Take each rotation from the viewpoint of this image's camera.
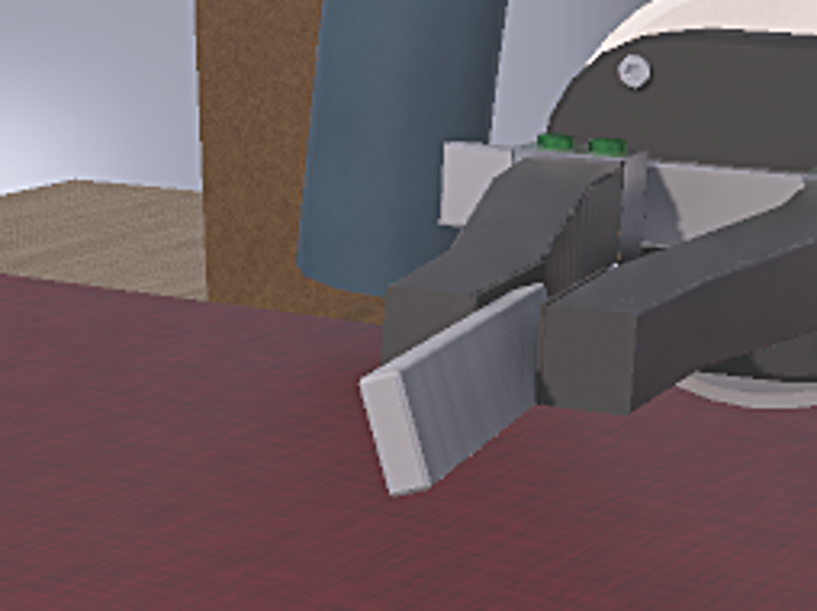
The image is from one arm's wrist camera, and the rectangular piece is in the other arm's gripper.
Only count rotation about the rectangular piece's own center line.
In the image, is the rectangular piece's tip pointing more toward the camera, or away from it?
toward
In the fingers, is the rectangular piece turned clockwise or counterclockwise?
counterclockwise
